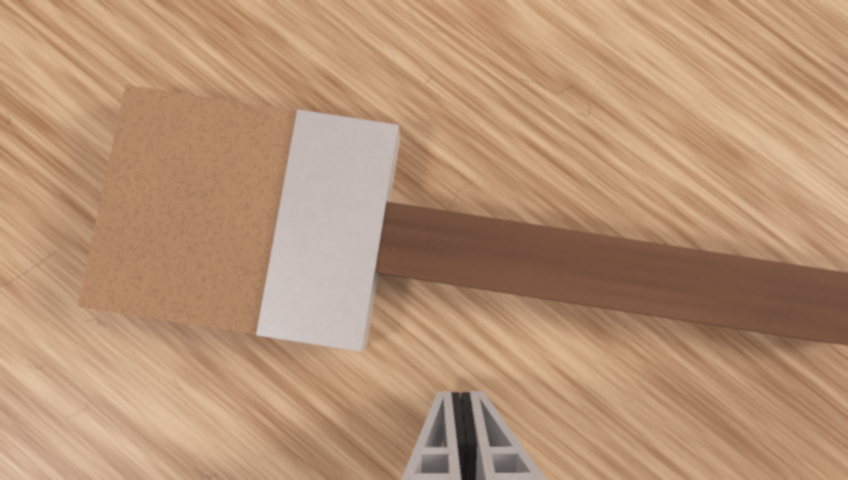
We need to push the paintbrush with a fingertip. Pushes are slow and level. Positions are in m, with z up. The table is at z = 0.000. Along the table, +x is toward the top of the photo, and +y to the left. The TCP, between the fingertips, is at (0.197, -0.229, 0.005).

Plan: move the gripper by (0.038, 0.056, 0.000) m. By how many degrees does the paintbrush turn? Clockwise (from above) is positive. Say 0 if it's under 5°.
20

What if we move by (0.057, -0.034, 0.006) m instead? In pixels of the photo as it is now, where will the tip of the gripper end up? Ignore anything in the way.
(594, 187)

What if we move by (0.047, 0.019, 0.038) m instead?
(373, 206)

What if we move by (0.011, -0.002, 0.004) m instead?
(468, 370)

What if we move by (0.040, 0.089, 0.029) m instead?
(43, 246)
